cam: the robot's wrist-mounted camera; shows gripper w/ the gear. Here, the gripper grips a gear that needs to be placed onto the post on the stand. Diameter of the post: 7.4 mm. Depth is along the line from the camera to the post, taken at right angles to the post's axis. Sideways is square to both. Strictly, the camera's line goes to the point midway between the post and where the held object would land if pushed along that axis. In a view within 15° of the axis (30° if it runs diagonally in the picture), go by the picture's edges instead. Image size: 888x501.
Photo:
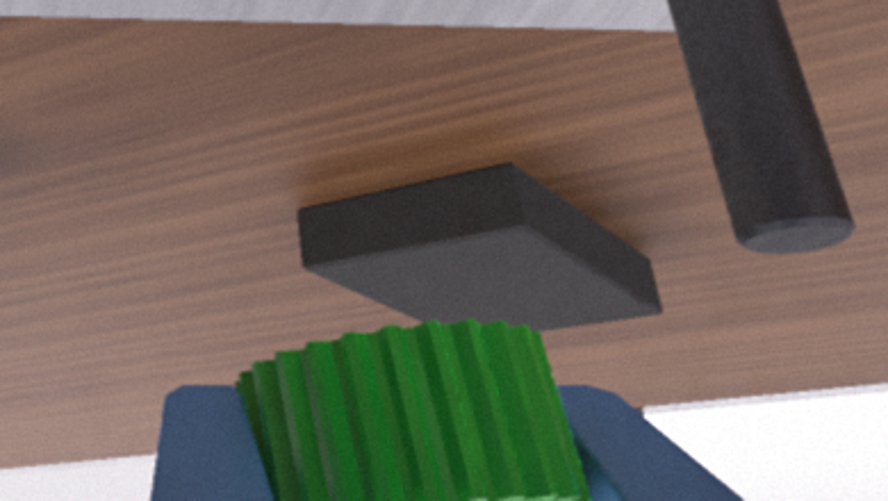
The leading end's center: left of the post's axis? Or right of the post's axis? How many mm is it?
Left, 30 mm

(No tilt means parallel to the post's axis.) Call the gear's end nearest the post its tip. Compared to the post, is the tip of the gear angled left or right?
Left.

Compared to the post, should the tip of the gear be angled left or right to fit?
Right.

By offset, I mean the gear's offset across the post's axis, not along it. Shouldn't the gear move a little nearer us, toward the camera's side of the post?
Yes

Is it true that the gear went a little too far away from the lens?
Yes
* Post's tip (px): (796, 240)
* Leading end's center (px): (385, 364)
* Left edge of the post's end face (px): (744, 244)
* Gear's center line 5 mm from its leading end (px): (401, 431)
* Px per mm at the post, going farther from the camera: 4.3
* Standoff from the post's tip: 5 mm
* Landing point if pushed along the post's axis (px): (377, 300)
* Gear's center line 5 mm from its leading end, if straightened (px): (394, 431)
